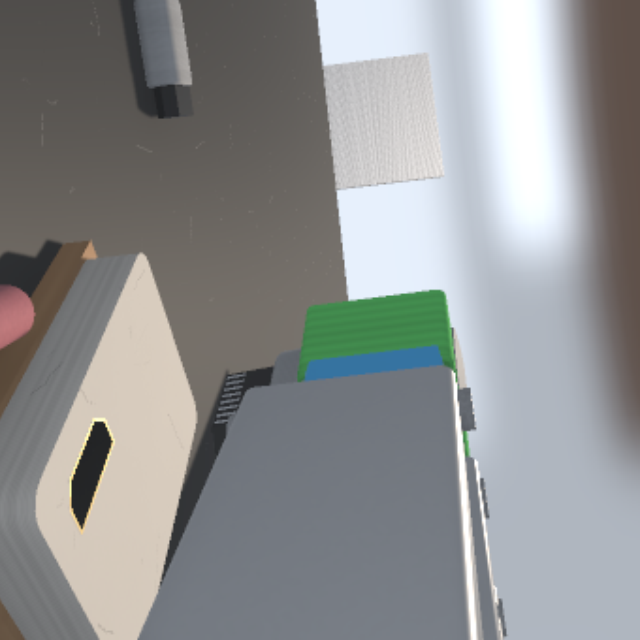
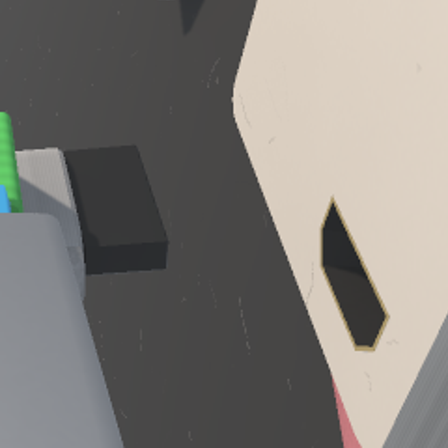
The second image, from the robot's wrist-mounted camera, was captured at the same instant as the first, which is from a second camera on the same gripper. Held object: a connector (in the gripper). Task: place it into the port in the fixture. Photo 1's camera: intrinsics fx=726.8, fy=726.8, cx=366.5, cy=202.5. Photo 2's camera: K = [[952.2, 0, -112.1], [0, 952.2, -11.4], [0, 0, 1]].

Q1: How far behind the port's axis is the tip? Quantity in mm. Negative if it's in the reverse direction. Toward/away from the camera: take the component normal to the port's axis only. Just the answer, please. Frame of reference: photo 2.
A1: 5.9
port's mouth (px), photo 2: [347, 279]
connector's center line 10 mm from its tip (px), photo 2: [72, 218]

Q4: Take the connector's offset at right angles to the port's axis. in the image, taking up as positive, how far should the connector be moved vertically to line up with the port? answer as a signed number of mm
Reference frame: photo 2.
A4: -6.0 mm

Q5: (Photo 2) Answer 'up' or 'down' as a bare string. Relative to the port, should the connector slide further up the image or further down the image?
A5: down
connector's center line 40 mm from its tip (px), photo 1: [449, 375]
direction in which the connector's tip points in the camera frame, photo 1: [-0.96, 0.22, 0.17]

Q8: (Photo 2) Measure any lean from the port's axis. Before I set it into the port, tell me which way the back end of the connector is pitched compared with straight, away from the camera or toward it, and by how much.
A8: Away from the camera by 3°
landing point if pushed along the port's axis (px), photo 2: [325, 226]
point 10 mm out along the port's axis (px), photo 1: [149, 460]

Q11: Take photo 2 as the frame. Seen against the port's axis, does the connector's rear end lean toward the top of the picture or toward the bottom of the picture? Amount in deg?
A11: down, 9°

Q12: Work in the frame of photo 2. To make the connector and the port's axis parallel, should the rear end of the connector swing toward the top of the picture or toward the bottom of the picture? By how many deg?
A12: up, 9°
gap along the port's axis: 21.8 mm

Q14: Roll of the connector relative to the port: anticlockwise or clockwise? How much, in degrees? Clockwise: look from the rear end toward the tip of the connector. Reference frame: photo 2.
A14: 0°
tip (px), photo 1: [226, 415]
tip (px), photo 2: [151, 212]
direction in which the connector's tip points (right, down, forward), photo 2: [0.99, -0.10, -0.07]
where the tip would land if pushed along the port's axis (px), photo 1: [105, 428]
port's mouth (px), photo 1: [90, 466]
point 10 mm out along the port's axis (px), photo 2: [262, 272]

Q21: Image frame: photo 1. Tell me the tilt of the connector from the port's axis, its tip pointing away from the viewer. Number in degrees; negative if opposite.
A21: 9

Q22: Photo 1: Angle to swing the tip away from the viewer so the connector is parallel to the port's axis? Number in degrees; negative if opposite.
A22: -9

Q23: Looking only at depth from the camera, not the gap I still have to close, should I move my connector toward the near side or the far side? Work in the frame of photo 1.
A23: Toward the near side.

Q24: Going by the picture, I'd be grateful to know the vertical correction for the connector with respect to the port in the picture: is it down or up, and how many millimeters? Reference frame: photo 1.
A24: Down, 5.9 mm

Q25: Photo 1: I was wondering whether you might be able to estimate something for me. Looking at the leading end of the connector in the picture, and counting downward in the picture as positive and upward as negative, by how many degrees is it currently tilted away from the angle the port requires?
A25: +3°

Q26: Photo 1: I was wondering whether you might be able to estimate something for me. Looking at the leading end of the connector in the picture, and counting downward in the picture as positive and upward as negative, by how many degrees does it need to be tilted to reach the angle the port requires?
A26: -3°
